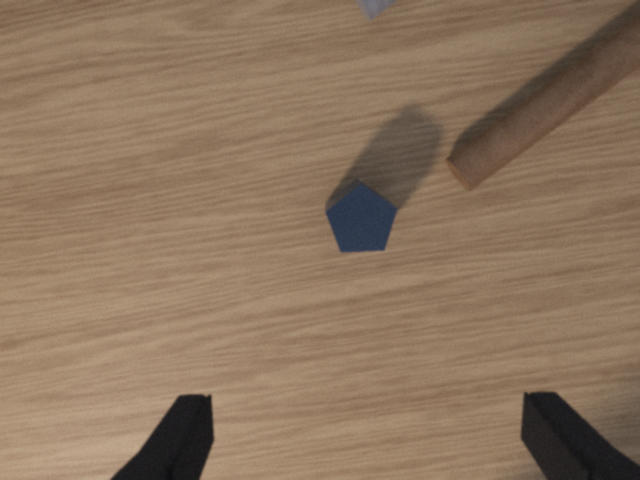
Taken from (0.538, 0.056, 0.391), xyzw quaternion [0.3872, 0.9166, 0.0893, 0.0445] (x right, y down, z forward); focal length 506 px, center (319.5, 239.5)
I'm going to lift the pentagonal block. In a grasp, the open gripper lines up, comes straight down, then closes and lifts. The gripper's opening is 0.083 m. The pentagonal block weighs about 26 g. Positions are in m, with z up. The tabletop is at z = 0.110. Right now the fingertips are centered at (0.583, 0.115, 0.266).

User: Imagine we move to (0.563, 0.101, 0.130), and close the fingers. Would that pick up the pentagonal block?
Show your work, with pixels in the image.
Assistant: Open fingertips: (276, 234) and (435, 232)
Their height above the table: 0.020 m
Way in: clear.
The fingers overlap it by 0.014 m from their tips.
Width at the pads: 0.029 m
Once gripped, the pads press on it about 20° from head-on.
Weight: about 26 g
Center of mass: (359, 216), 0.010 m horizontally from the middle of where it's gripped
The pads can hold that.
Answer: Yes
